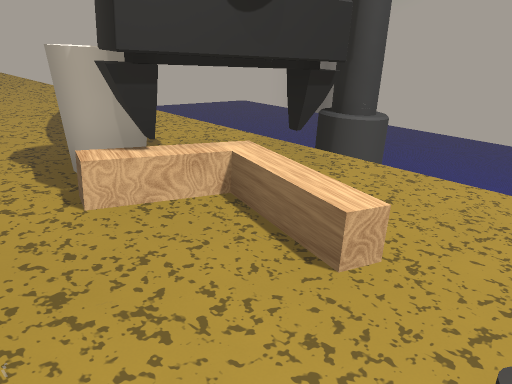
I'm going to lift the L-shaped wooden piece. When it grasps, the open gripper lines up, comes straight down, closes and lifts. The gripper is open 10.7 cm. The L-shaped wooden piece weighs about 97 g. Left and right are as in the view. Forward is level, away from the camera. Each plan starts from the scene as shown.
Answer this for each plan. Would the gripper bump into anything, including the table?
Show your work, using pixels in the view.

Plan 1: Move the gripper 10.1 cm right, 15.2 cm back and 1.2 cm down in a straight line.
Path of the gripper's tip: (229, 133) to (493, 268)
Height above the table: 3.5 cm to 2.3 cm
Nothing is in the way.
Answer: No.

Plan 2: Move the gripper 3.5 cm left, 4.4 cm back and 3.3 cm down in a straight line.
Path of the gripper's tip: (229, 133) to (164, 198)
Height above the table: 3.5 cm to 0.2 cm
After 1.3 cm, a finger hits the L-shaped wooden piece at (138, 153).
Answer: Yes.
